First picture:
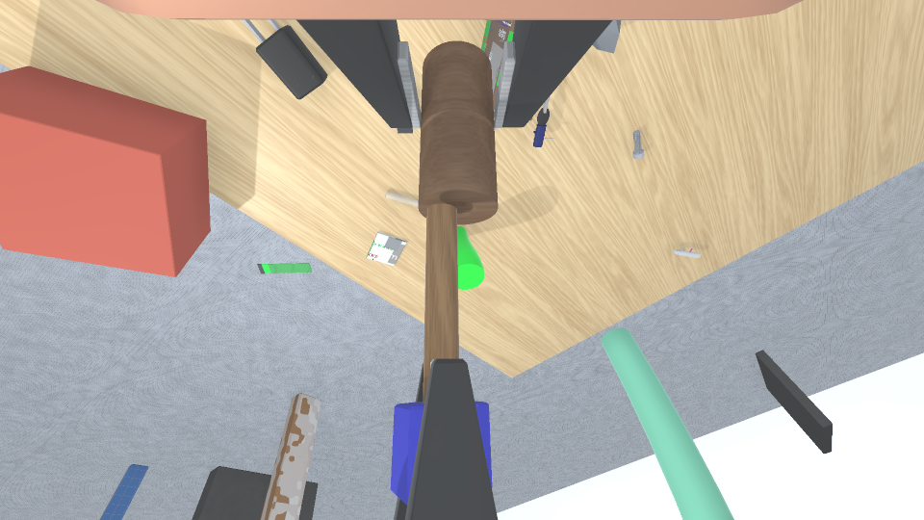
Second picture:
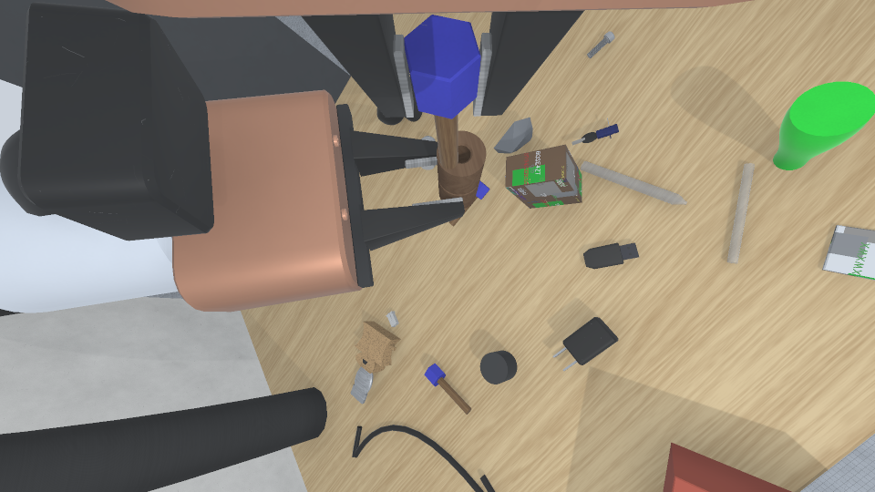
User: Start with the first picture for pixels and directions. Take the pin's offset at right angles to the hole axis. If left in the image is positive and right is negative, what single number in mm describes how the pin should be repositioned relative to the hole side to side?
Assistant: -4.1 mm
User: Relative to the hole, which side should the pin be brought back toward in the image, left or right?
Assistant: Right
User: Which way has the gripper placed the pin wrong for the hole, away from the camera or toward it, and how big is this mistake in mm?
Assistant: Toward the camera, 5.8 mm.
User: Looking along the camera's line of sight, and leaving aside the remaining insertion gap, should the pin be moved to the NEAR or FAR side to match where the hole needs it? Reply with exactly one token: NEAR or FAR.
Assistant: FAR
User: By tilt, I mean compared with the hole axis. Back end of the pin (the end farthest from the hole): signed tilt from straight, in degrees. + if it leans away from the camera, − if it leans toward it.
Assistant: -2.4°
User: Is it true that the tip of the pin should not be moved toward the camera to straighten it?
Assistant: No
